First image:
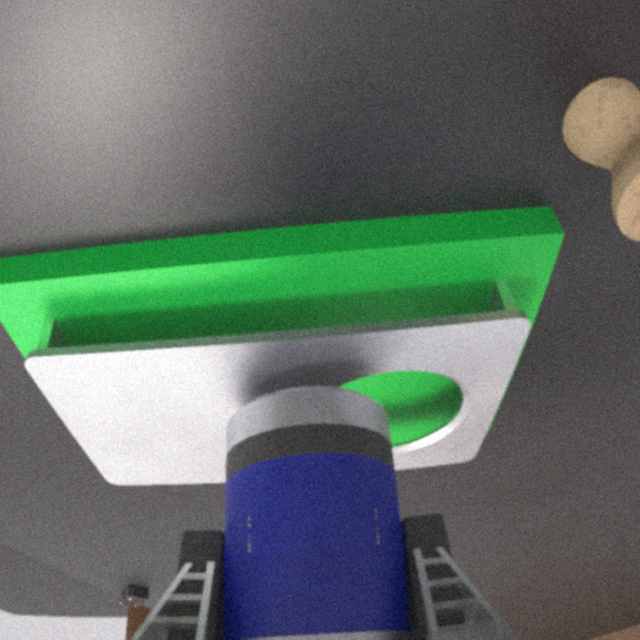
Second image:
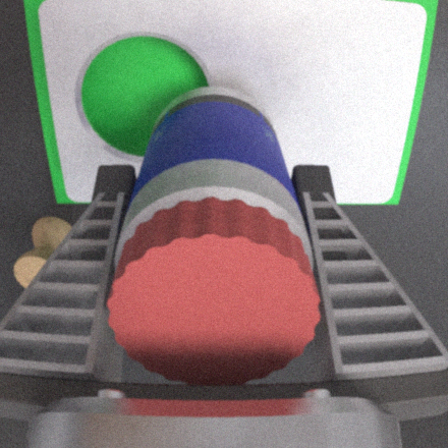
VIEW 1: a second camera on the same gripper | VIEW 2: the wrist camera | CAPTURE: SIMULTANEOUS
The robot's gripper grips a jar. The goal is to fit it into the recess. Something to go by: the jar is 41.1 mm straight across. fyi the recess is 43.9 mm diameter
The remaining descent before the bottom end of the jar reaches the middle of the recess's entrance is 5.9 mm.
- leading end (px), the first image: (307, 420)
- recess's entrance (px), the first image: (388, 418)
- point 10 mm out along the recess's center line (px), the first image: (393, 450)
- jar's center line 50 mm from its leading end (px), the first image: (316, 618)
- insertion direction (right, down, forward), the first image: [0.04, -0.75, 0.67]
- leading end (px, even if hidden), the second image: (213, 144)
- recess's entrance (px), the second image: (144, 101)
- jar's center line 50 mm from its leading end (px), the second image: (213, 228)
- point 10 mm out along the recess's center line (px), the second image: (139, 113)
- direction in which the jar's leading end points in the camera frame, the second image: [0.00, -0.49, 0.87]
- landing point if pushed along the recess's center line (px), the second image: (213, 136)
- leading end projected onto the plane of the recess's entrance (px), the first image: (305, 401)
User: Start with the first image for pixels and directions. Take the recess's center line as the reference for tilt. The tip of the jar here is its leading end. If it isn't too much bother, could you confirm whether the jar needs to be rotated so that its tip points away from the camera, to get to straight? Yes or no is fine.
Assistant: Yes
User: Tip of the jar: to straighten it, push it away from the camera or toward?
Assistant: Away
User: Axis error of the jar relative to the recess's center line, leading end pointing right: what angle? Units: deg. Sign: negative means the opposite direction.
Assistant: +0.5
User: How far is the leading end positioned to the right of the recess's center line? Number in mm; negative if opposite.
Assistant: -21.8
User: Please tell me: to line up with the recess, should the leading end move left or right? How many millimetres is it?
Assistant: right, 21.8 mm
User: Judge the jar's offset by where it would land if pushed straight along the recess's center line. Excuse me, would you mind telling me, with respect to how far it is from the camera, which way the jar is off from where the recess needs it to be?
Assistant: Too near the camera
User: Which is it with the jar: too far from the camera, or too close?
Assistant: Too close to the camera, 15.2 mm.
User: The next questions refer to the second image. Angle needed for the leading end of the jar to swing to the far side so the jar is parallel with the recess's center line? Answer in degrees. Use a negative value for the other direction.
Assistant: -4.1
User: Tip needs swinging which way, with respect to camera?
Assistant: Toward the camera.
